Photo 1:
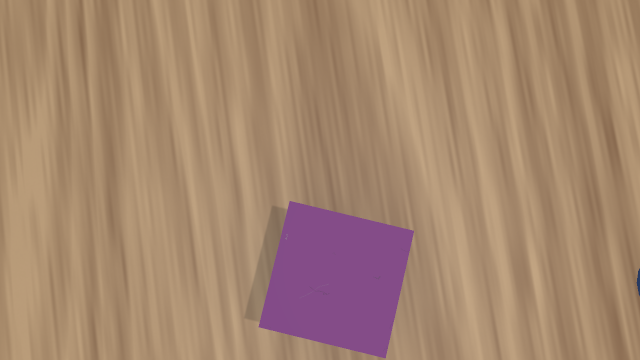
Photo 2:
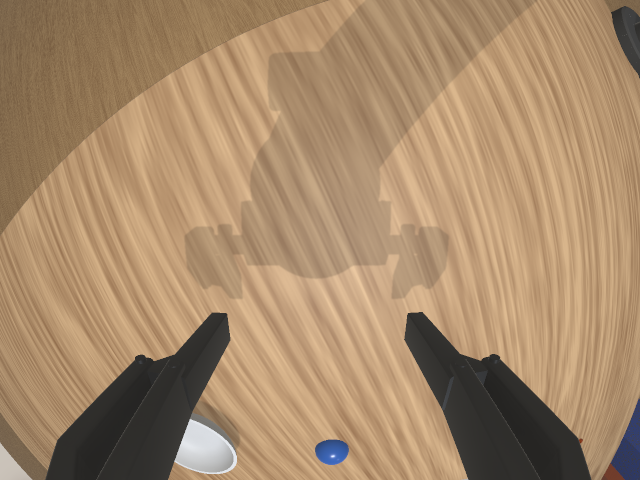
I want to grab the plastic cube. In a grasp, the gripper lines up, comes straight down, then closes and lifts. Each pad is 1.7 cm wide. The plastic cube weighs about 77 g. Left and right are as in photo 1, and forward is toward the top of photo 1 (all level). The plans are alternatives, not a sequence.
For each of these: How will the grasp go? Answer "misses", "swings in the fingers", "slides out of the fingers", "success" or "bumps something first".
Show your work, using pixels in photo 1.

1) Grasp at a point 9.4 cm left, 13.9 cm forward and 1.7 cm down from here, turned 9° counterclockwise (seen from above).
Open fingertips: [244, 296] and [497, 331]
Their height above the table: 2.6 cm
Way in: clear.
The fingers overlap it by 1.9 cm from their tips.
Width at the pads: 4.4 cm
Once gripped, the pads press on it head-on.
Weight: about 77 g
Center of mass: [335, 277], 1.1 cm horizontally from the middle of where it's gripped
The pads can hold that.
Answer: success

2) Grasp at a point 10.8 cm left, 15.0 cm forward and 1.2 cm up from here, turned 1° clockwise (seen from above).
Open fingertips: [198, 242] and [470, 327]
Their height above the table: 5.4 cm
Way in: clear.
Between the pads: nothing. They close 1.0 cm short of it.
Answer: misses

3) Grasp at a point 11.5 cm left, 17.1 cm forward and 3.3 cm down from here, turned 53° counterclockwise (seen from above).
Open fingertips: [217, 300] and [406, 157]
Their height above the table: 1.0 cm
Way in: clear.
The fingers overlap it by 3.5 cm from their tips.
They meet a corner or a slope.
That's too steep for friction to hold.
Answer: slides out of the fingers

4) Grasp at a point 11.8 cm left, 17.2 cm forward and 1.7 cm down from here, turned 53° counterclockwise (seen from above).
Open fingertips: [203, 299] and [403, 147]
Their height above the table: 2.6 cm
Way in: clear.
The fingers overlap it by 1.8 cm from their tips.
They meet a corner or a slope.
That's too steep for friction to hold.
Answer: slides out of the fingers
